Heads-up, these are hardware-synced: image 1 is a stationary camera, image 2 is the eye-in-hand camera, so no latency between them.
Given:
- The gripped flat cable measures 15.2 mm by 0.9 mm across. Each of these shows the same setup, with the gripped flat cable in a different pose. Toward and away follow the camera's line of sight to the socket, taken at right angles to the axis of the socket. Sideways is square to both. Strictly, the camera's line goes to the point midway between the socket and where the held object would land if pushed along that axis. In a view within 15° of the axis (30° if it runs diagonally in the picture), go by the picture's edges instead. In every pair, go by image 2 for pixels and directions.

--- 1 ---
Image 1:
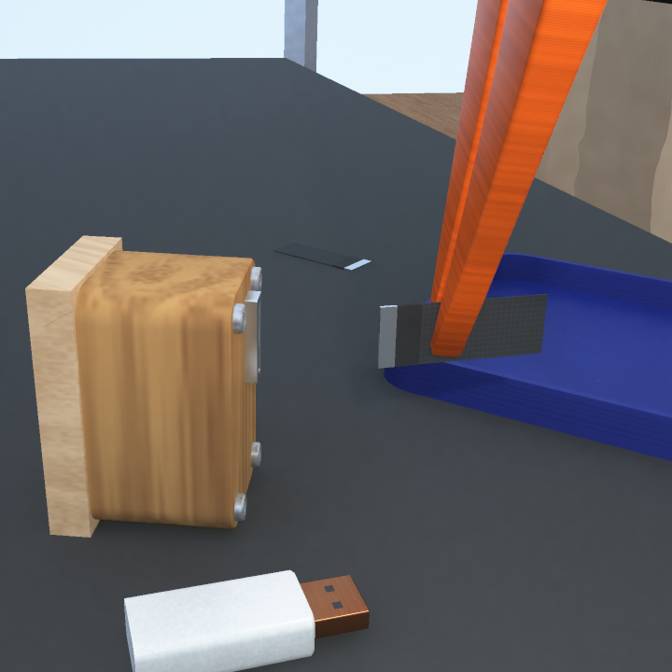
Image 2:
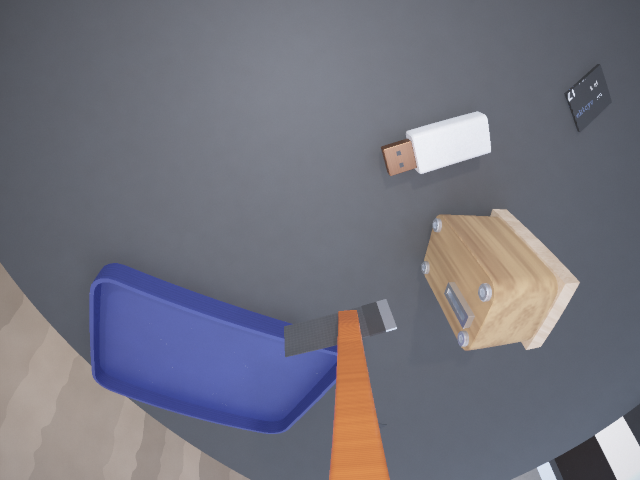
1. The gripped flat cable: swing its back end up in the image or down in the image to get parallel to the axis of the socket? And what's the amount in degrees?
up, 14°

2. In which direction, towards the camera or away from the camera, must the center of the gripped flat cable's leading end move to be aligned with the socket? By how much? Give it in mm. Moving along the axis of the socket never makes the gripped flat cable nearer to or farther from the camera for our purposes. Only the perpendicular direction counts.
0 mm

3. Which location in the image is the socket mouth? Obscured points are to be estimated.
[455, 304]

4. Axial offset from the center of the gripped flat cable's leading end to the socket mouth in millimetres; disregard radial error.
28 mm

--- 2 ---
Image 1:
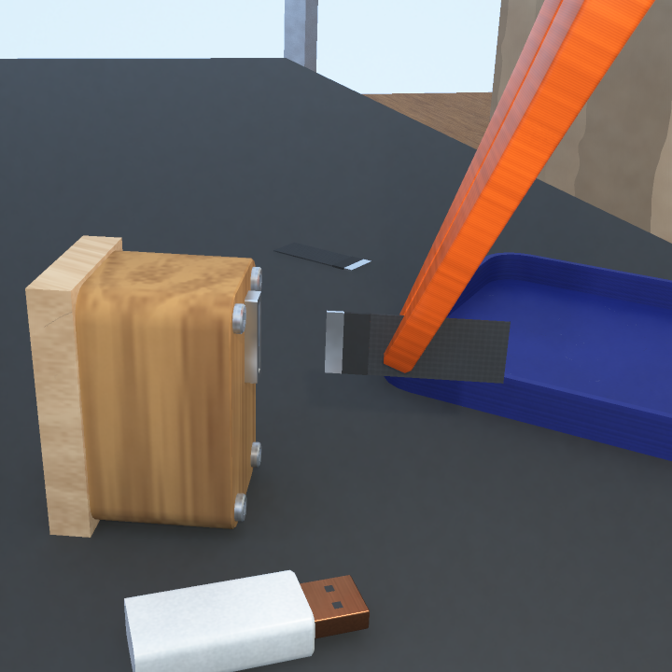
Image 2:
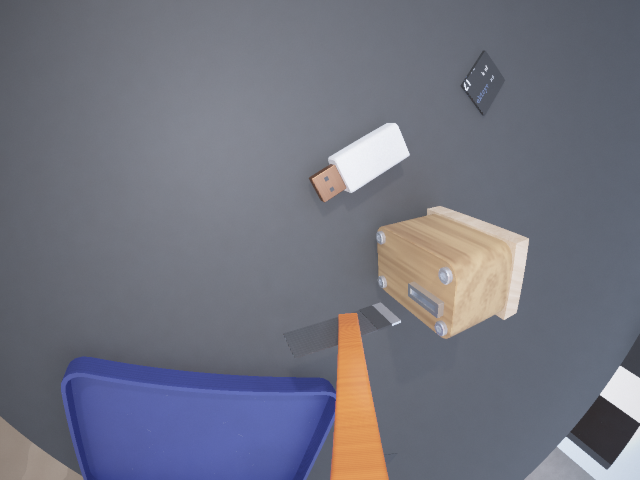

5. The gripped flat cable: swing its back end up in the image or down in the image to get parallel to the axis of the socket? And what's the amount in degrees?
0°

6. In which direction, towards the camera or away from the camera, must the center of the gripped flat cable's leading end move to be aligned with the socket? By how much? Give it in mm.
0 mm

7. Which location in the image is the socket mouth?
[422, 300]

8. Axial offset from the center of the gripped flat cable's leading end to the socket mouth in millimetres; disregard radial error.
15 mm

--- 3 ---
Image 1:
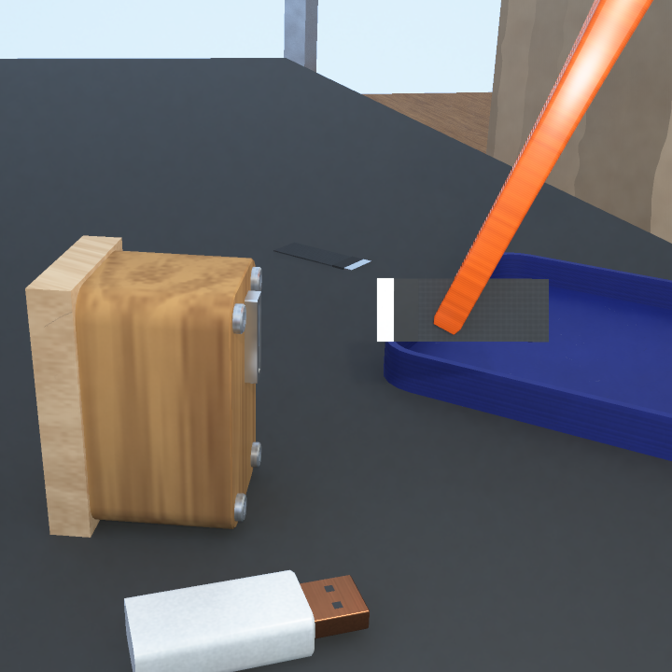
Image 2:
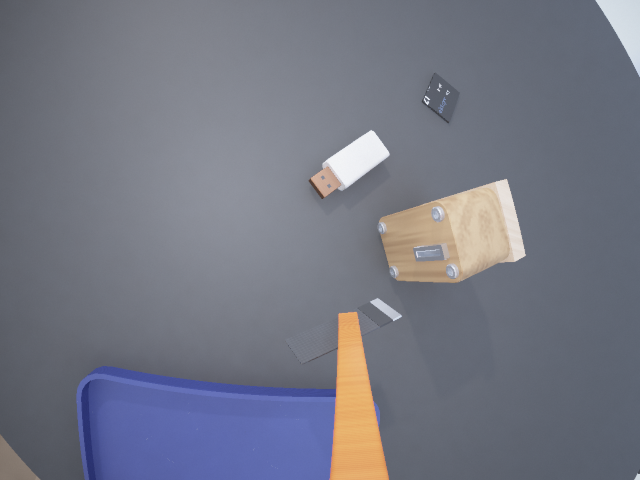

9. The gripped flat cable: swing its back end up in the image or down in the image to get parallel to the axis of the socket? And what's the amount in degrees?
up, 4°

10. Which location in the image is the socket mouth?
[427, 253]

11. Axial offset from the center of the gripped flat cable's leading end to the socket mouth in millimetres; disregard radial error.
27 mm

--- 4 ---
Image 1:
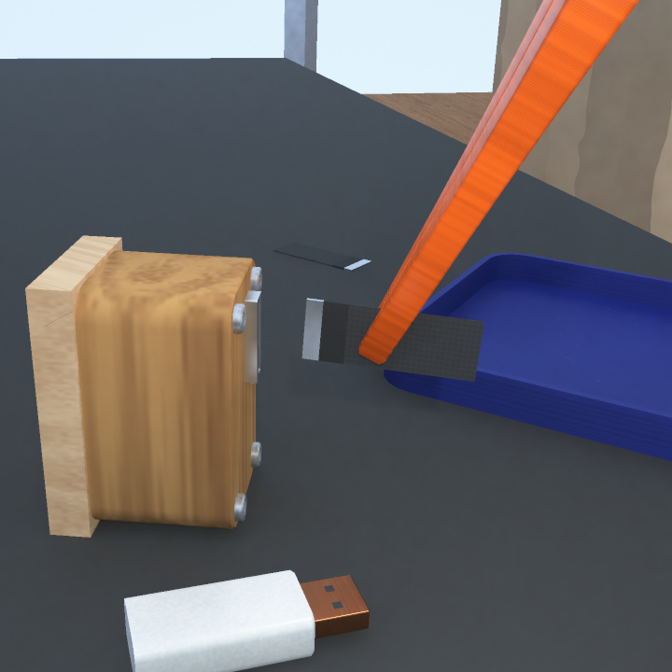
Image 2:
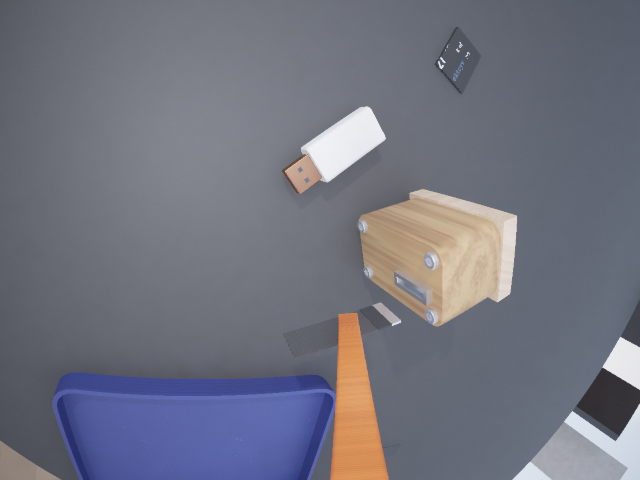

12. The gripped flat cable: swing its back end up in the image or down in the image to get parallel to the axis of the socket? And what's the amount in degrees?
down, 5°

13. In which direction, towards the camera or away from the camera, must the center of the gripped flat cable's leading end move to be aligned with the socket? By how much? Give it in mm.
towards, 4 mm

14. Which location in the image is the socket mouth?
[409, 288]

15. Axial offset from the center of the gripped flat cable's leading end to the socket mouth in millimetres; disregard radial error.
10 mm
